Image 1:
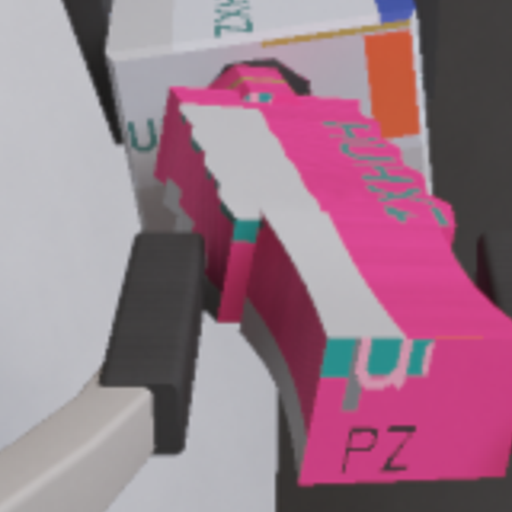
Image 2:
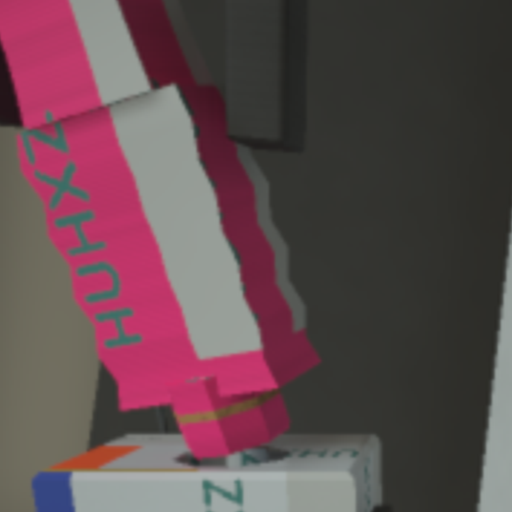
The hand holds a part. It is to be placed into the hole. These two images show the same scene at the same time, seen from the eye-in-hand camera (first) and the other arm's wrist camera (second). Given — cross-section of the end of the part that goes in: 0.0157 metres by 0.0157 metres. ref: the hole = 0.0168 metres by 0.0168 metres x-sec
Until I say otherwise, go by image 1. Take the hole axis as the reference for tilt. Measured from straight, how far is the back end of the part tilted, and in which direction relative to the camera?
9°, toward the camera
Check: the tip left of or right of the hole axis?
left
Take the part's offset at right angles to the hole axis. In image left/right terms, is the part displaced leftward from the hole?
Yes
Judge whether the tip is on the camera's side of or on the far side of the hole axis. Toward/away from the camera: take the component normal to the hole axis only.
camera's side
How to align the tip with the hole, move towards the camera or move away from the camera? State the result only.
away
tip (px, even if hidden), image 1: [244, 113]
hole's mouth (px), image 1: [257, 109]
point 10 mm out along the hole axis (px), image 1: [260, 146]
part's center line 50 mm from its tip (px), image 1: [346, 285]
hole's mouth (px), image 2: [232, 455]
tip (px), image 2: [240, 439]
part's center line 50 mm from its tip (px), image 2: [115, 88]
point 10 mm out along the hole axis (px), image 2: [227, 394]
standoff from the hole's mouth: 0.0030 m
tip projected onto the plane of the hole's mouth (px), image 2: [241, 457]
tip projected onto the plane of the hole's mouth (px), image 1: [244, 103]
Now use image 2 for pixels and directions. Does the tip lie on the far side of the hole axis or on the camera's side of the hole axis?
camera's side
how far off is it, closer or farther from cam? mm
closer, 1.8 mm
